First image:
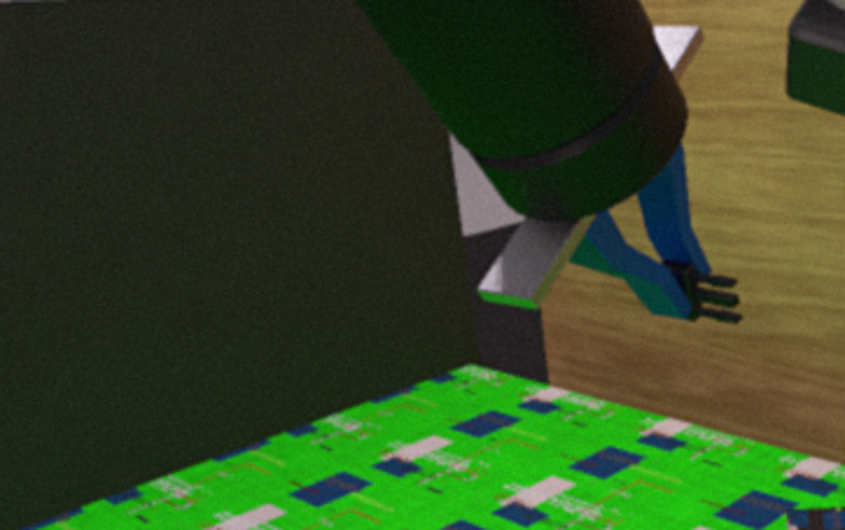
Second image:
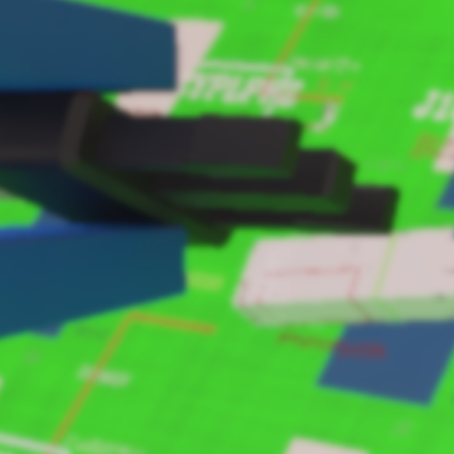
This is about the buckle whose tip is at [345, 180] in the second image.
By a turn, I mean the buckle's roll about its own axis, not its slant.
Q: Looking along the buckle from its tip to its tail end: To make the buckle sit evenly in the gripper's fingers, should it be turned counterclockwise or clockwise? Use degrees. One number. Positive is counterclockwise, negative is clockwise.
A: 22
